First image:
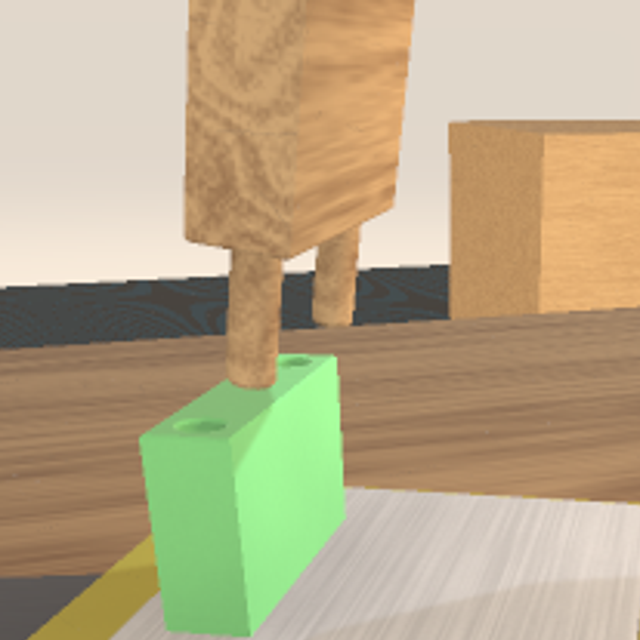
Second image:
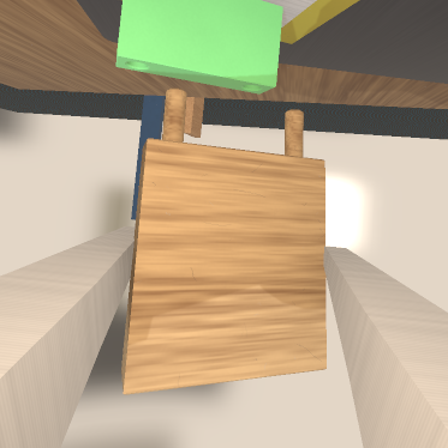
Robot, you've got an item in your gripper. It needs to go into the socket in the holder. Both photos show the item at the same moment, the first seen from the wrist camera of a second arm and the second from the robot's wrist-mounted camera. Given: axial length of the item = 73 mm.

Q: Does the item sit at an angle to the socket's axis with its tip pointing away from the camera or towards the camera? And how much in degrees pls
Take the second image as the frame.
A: away, 8°
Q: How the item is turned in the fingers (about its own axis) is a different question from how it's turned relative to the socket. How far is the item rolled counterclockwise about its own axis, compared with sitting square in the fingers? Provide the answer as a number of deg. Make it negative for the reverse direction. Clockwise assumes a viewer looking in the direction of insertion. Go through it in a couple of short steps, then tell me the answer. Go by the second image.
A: Across its tip, its midline runs from (166, 89) to (301, 113)
Square in the fingers, that would run from (167, 99) to (312, 104)
So it's rolled about 21° clockwise
Answer: -21
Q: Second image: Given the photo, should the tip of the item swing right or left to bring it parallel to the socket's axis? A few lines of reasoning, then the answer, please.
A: Tip at (239, 102)
50 mm back along its center line: (231, 276)
If it were straight, that would be at (223, 270)
The difference has a component of 6.6 px right
At about 3.53 px/mm, that's 6.6 / 3.53 = 1.9 mm
Its rear end leans asin(1.9 / 50) = 2° that way, so its tip points left
Answer: right
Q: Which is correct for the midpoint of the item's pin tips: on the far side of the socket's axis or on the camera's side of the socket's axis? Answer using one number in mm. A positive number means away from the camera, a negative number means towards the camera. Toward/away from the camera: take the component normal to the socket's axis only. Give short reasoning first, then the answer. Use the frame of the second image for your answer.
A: The second image: tip at (239, 102), socket at (198, 77)
The first image: tip at (295, 351), socket at (249, 390)
Let g be the gap along the axis, d the offset away from the second image's camera, and s the offset to the right in the second image
s ≈ 13.3 mm
In the second image it looks 5.6 mm out along the axis: 0.96 g + 0.28 d - 0.02 s = 5.6
In the first image it looks 6.4 mm across the axis (right is positive): -1.0 d - 0.05 s = 6.4
Solving: g = 8.2 mm, d = -7.1 mm
Answer: -7.1
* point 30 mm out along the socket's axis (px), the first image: (227, 158)
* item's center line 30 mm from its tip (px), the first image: (312, 94)
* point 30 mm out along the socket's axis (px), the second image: (189, 170)
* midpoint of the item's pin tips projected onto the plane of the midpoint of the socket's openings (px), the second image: (241, 75)
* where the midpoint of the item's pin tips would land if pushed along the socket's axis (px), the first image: (299, 412)
